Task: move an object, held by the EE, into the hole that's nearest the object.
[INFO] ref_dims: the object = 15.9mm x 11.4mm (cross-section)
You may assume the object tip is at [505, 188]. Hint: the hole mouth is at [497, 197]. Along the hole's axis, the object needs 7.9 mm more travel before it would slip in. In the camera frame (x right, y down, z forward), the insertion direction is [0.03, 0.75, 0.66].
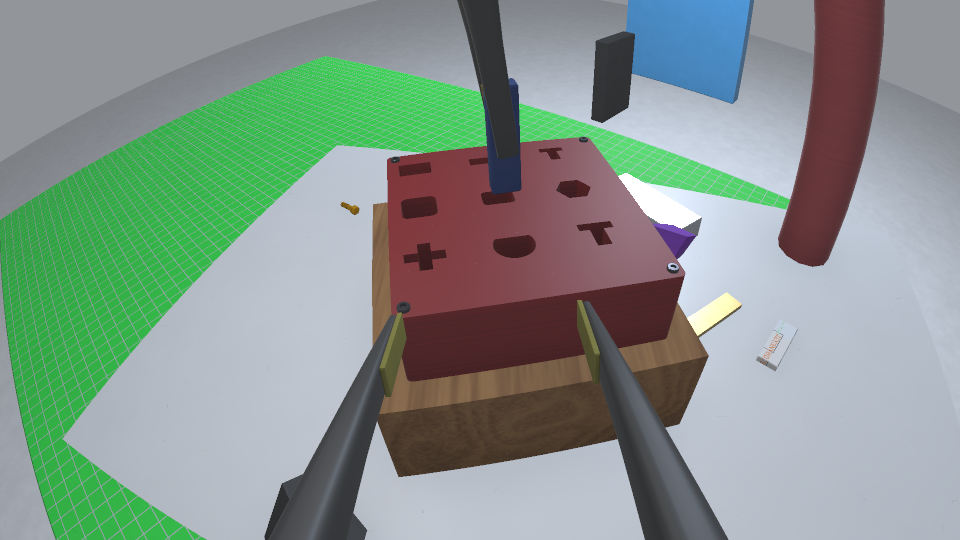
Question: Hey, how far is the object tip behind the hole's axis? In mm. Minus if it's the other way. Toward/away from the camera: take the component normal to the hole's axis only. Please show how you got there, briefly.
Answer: Leading end at [505, 188], hole at [497, 197]
Gap along the axis ≈ 7.9 mm
Pushed straight in, it lands at [505, 200]
Its miss has a component of 3.3 px toward the viewer
Scale that way ≈ 0.97 px/mm
Offset = 3.3 / 0.97 = 3.4 mm
Final answer: -3.4
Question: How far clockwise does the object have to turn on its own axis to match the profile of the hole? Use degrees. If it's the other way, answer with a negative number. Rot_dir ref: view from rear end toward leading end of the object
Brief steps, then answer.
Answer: Across its leading end, its midline runs from [492, 189] to [518, 186]
Matched to the hole, that would run from [492, 189] to [518, 186]
So it's rolled about 0°
Final answer: 0
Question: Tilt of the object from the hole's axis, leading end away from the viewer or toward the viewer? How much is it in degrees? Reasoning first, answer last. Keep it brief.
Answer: If it were straight, the object would be seen about 59° from end-on
It's seen about 58° from end-on
Its rear end leans 59 - 58 = 1° toward the viewer, so its leading end points away from the viewer
Final answer: 1° away
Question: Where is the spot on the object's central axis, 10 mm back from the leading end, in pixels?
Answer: [504, 172]
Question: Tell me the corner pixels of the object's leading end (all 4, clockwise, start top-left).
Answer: [490, 185], [516, 181], [520, 190], [494, 194]
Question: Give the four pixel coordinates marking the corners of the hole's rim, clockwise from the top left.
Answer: [480, 192], [511, 189], [516, 201], [483, 205]
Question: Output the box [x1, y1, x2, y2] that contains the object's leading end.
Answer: [490, 181, 520, 194]
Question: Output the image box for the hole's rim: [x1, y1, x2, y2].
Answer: [480, 189, 516, 205]
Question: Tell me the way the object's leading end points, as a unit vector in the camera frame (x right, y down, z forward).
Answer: [0.06, 0.75, 0.66]
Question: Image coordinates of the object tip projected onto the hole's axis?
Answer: [497, 185]
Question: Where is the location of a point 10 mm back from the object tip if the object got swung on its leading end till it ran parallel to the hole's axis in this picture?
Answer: [505, 172]
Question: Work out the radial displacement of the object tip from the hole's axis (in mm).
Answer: 5.4
